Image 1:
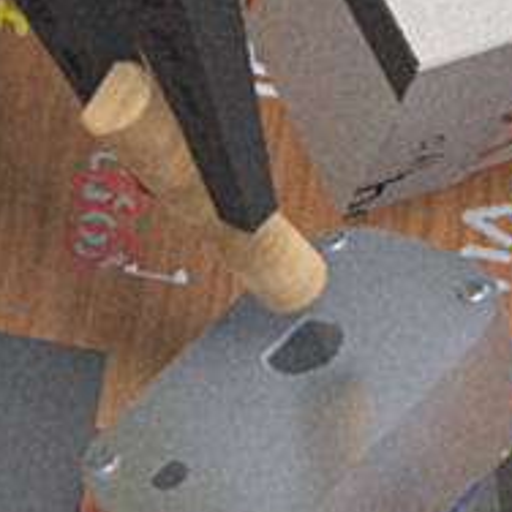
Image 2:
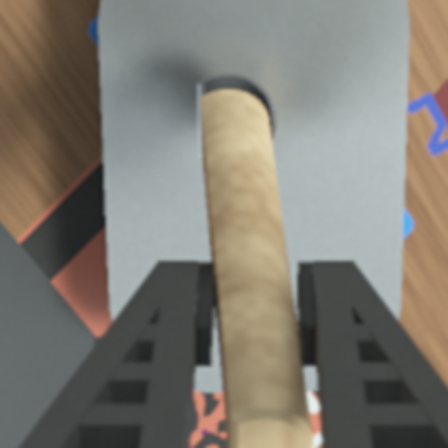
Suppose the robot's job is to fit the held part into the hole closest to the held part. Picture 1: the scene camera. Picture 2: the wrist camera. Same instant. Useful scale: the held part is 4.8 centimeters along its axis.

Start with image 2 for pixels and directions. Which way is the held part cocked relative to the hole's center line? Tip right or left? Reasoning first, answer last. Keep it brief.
Tip at (225, 121)
30 mm back along its center line: (245, 310)
If it were straight, that would be at (219, 214)
The difference has a component of 32.5 px right
At about 10.78 px/mm, that's 32.5 / 10.78 = 3.0 mm
Its tail end leans asin(3.0 / 30) = 6° that way, so its tip points left
=> Left
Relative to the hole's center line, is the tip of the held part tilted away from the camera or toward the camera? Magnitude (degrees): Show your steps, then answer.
If it were straight, the held part would be seen about 16° from end-on
It's seen about 37° from end-on
Its tail end leans 37 - 16 = 21° away from the camera, so its tip points toward the camera
=> Toward, 21 degrees
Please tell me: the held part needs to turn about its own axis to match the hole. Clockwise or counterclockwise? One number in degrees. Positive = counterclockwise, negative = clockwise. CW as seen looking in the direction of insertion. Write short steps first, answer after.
Across its tip, its midline runs from (197, 122) to (252, 120)
Matched to the hole, that would run from (197, 122) to (252, 120)
So it's rolled about 0°
=> 0
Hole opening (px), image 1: (302, 344)
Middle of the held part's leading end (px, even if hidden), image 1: (294, 282)
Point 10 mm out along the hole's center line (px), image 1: (280, 288)
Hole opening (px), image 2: (228, 120)
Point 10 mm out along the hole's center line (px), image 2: (226, 146)
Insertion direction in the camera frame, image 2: [0.00, -0.37, 0.93]
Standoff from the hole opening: 8.8 mm
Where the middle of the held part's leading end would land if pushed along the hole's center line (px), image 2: (226, 99)
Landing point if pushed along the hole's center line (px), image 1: (313, 331)
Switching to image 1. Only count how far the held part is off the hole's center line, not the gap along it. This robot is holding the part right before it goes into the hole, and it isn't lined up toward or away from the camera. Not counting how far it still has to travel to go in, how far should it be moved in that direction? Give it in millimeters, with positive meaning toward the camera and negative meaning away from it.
+1.5 mm
